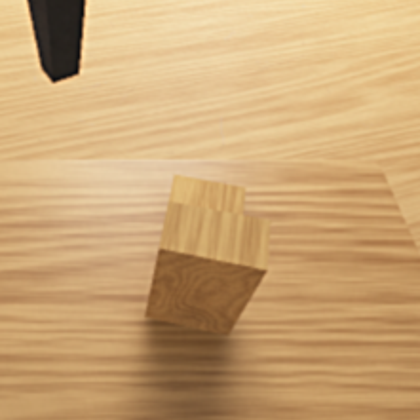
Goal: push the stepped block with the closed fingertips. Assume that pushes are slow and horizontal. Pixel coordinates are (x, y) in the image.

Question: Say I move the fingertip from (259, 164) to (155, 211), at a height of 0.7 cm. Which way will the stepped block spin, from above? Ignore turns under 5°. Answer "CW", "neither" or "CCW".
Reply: CCW
